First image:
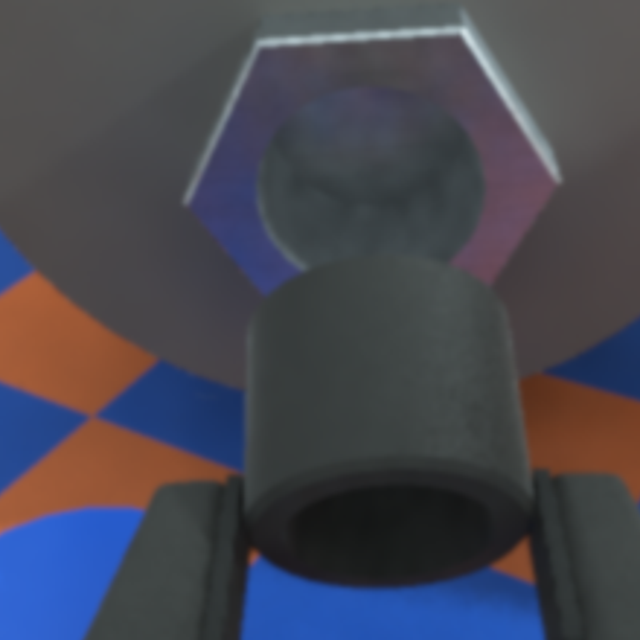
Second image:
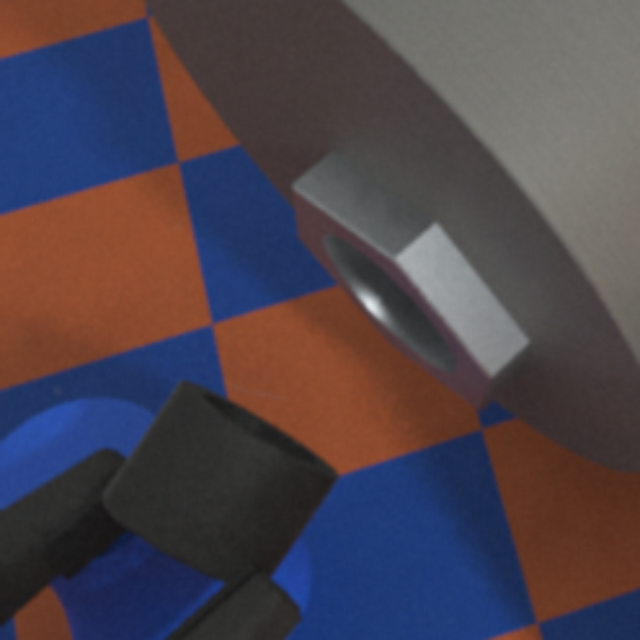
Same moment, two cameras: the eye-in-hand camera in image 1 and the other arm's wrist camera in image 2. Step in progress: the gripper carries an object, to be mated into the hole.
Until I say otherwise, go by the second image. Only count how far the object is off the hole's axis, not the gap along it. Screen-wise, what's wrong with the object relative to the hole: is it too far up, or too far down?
It's too far down on the screen.
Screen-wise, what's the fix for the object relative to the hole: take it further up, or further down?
Take it further up on the screen.
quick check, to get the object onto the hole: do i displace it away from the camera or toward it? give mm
toward the camera, 1 mm
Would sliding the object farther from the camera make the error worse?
Yes
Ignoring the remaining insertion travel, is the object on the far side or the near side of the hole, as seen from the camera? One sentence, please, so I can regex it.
It is on the far side.
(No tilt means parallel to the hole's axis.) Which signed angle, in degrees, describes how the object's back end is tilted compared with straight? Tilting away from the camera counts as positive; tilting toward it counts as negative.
+14.2°
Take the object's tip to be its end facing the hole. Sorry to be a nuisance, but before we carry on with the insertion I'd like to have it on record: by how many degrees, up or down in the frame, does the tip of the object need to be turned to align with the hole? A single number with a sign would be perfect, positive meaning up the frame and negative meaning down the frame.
-13.5°
